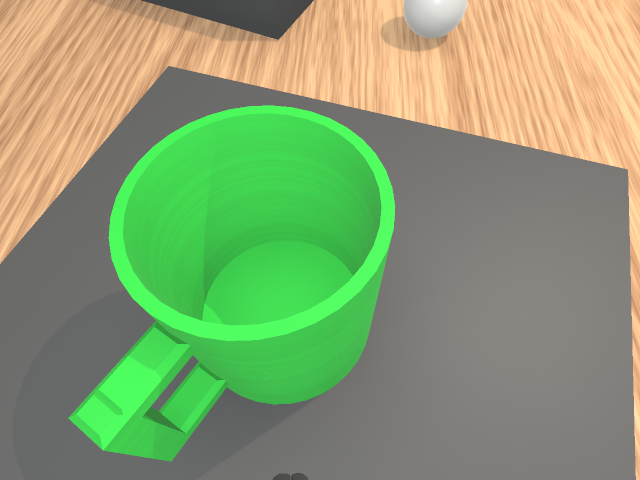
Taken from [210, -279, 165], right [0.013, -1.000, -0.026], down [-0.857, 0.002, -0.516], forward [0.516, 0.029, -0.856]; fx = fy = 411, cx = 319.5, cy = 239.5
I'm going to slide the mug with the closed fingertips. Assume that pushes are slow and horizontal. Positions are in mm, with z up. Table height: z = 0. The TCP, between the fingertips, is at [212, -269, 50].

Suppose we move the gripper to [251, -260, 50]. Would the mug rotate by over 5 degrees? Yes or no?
No

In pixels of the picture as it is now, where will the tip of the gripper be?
[267, 322]

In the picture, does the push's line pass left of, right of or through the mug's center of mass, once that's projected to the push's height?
Through it
